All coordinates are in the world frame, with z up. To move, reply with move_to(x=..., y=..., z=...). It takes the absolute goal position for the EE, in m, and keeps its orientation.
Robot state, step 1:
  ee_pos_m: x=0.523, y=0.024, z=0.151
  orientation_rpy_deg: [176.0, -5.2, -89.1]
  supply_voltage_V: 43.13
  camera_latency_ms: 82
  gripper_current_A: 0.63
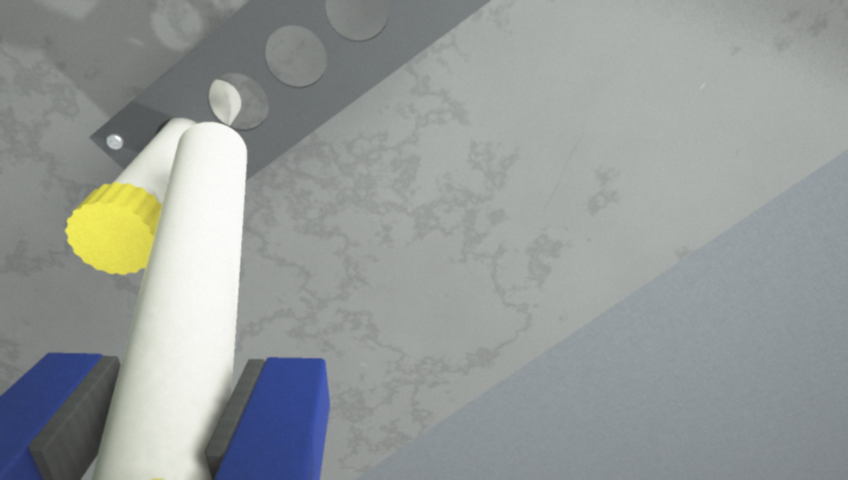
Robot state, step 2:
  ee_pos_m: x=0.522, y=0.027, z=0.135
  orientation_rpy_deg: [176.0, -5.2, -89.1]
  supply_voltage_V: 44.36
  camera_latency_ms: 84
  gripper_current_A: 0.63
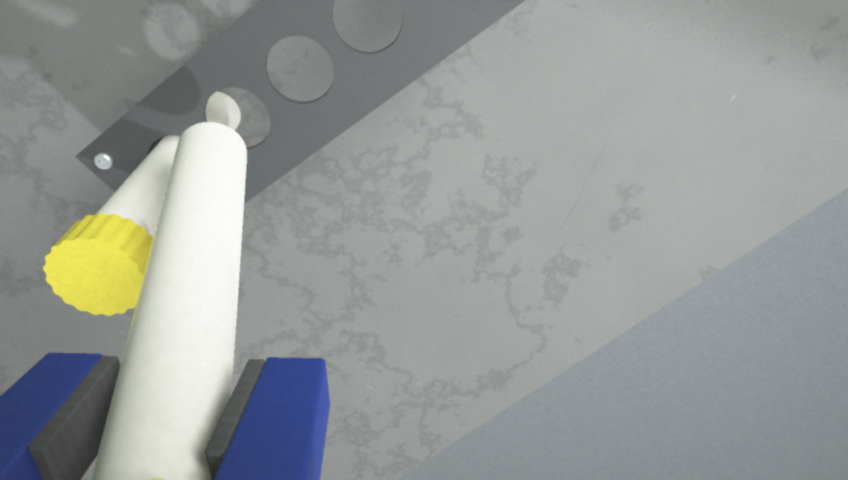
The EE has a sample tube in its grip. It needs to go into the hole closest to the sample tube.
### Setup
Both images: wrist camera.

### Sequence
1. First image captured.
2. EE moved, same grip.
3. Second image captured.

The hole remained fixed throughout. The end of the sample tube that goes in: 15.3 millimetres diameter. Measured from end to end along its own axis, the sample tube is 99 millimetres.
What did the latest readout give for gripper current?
0.63 A
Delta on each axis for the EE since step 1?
x=-0.001, y=0.003, z=-0.016
